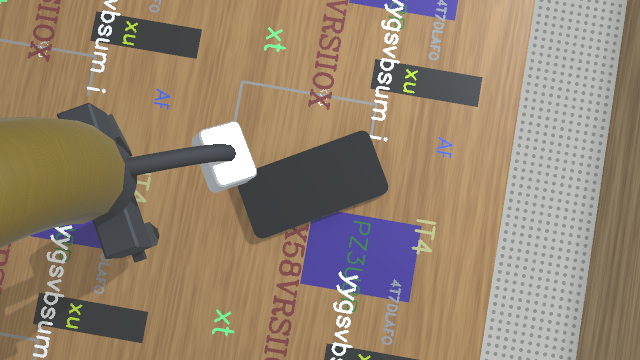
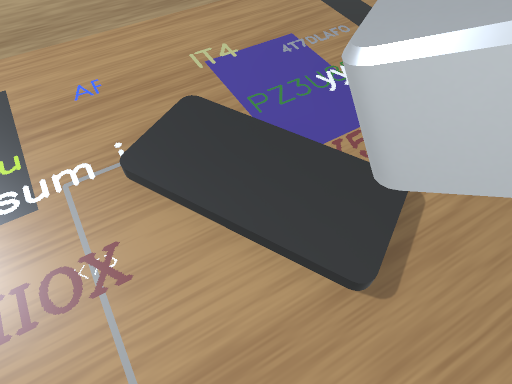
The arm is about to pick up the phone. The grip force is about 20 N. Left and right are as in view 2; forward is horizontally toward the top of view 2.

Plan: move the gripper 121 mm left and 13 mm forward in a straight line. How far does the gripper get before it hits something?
All the way
